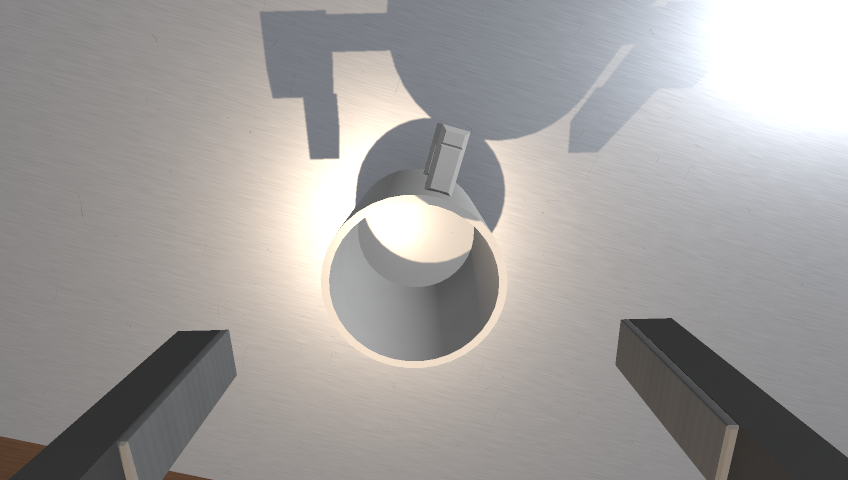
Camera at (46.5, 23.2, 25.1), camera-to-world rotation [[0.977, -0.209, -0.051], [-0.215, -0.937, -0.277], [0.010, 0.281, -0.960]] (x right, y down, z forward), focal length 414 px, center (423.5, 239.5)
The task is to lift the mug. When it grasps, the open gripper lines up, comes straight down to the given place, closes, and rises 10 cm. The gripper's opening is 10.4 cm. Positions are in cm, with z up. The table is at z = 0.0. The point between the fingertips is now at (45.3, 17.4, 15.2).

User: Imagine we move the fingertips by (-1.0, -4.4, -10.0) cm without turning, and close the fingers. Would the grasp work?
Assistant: No

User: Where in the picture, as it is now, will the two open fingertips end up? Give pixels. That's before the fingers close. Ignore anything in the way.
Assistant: (324, 324) and (519, 319)

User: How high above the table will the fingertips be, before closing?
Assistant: 5.1 cm

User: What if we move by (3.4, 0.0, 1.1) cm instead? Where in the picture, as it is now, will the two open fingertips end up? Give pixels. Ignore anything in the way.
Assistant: (345, 349) and (777, 337)

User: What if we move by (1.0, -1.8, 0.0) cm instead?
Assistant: (287, 400) and (656, 390)

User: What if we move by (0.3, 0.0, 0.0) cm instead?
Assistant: (245, 349) and (628, 339)

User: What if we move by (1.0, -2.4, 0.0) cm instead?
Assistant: (295, 418) and (659, 408)

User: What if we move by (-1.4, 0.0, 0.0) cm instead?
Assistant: (184, 362) and (565, 352)

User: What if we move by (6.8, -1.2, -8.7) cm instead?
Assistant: (460, 246) and (679, 240)

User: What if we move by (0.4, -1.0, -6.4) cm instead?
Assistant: (315, 290) and (560, 283)
